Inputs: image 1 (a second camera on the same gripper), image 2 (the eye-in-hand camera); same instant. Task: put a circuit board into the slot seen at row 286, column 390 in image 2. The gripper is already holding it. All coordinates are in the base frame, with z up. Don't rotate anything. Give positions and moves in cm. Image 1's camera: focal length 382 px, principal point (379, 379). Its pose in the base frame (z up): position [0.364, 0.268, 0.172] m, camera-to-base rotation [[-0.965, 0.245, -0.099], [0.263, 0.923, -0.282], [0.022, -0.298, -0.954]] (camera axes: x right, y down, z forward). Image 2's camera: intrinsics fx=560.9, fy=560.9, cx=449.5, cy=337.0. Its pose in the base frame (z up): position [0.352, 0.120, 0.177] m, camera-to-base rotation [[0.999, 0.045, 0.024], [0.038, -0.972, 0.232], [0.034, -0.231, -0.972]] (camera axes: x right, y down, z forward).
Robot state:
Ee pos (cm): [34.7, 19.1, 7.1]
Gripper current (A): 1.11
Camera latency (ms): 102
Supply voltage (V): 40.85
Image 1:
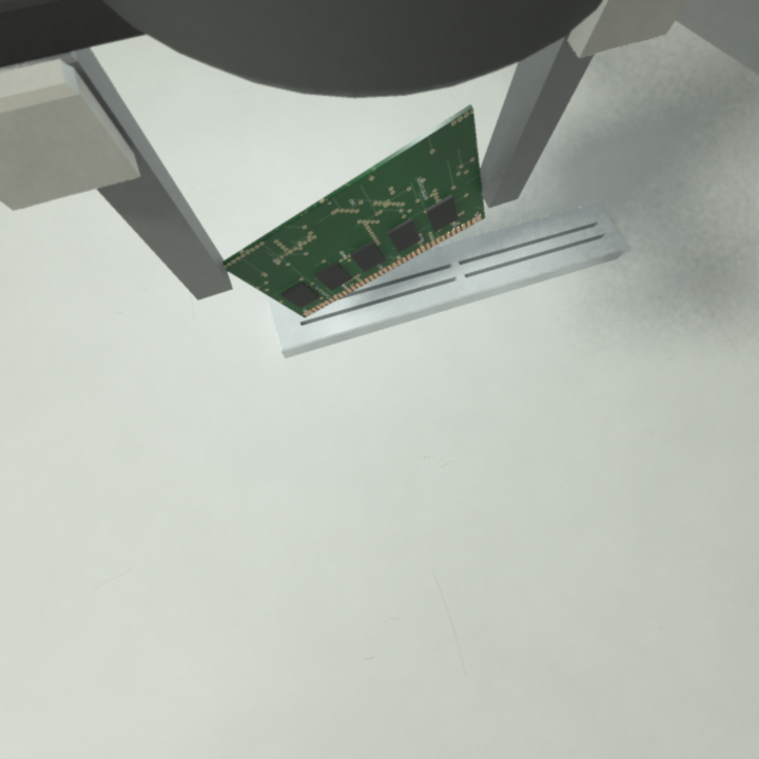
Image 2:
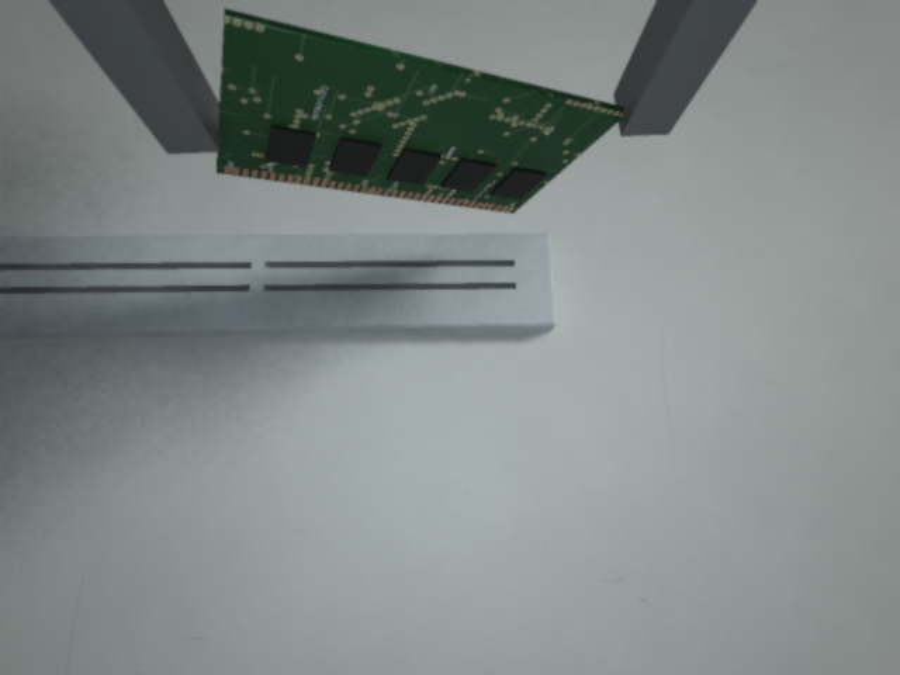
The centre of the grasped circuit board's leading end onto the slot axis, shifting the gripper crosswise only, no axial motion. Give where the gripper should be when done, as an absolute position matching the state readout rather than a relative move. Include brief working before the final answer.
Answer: Now at [34.7, 19.1, 7.1]
Move by [0.1, -1.4, 0.0]
x: 34.7 + 0.1 = 34.8
y: 19.1 - 1.4 = 17.7
z: 7.1 + 0.0 = 7.1
Answer: [34.8, 17.7, 7.1]
